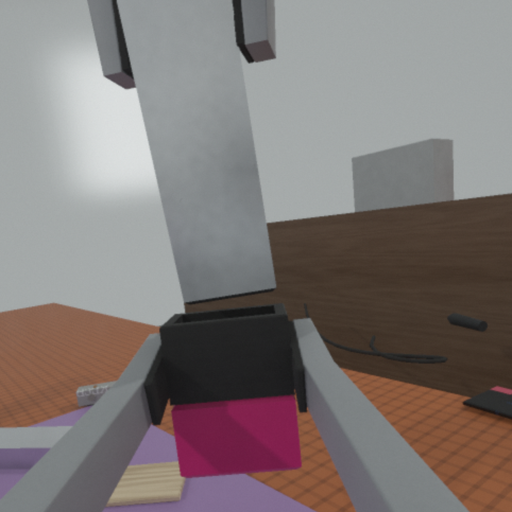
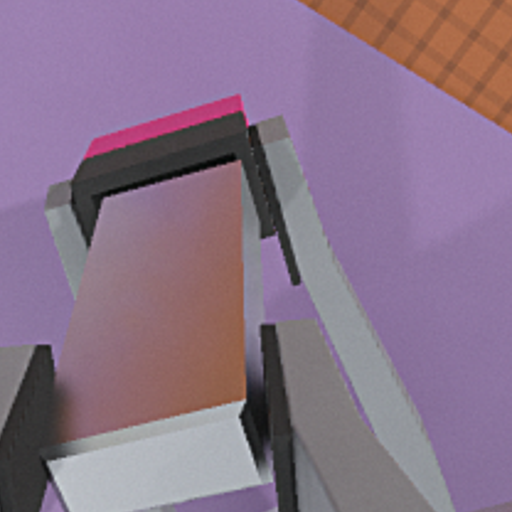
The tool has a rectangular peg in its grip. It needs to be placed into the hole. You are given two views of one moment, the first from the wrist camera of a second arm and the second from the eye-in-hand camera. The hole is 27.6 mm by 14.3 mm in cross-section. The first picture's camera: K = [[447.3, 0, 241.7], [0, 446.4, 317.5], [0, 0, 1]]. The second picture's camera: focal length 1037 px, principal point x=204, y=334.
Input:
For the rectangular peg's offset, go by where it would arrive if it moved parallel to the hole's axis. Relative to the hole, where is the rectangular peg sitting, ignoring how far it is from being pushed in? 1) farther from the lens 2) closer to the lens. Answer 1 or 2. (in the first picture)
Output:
1
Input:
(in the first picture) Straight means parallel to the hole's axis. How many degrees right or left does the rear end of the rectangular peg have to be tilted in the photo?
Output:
4° right.
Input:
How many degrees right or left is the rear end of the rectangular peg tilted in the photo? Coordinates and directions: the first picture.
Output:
4° left.
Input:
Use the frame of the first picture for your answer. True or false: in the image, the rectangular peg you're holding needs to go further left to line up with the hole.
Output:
True
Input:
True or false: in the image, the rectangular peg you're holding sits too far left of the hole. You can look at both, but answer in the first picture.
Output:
False
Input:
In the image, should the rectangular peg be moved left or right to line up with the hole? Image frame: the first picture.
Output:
Left
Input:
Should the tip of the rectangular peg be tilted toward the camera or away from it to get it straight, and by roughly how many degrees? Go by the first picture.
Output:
Toward the camera, 7°
